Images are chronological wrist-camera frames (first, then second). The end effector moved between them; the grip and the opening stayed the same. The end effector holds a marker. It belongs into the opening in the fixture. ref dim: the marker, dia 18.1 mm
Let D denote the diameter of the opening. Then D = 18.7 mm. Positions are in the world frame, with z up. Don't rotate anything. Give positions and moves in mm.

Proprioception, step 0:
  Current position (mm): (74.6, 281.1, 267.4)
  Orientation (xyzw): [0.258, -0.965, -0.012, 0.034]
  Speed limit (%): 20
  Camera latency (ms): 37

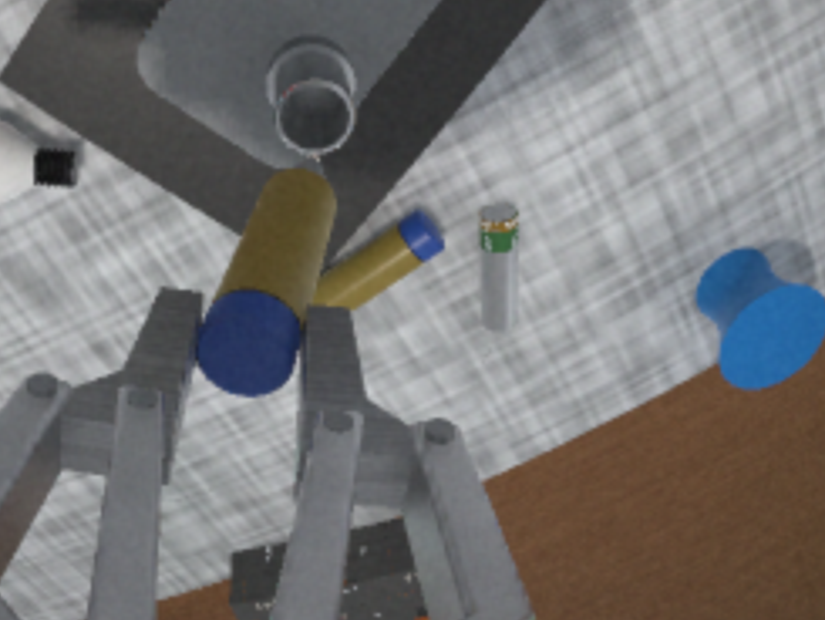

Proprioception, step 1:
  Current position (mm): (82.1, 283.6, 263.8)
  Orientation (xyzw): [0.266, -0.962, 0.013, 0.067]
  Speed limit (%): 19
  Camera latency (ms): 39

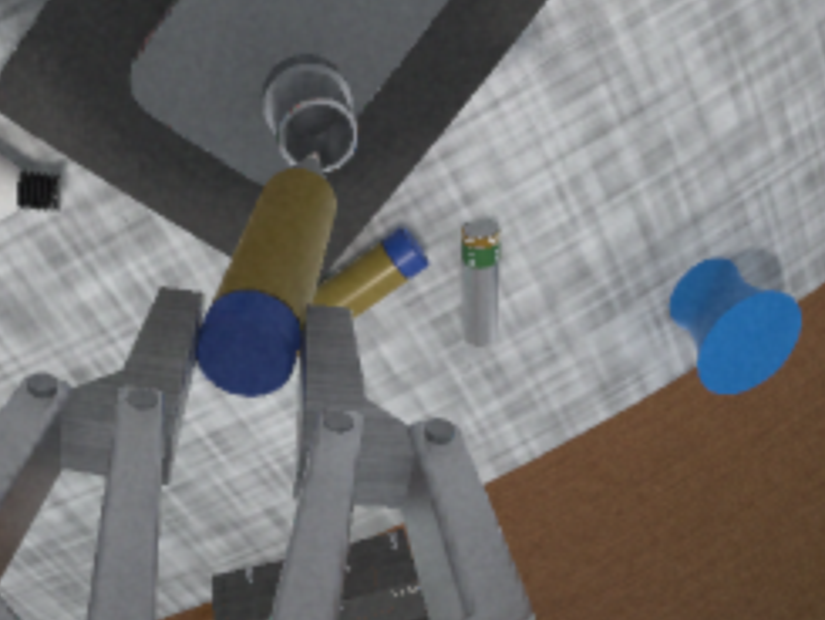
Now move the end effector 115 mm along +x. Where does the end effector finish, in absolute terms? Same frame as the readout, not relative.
(197.1, 283.6, 263.8)
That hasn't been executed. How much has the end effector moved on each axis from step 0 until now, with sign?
(7.5, 2.5, -3.6)
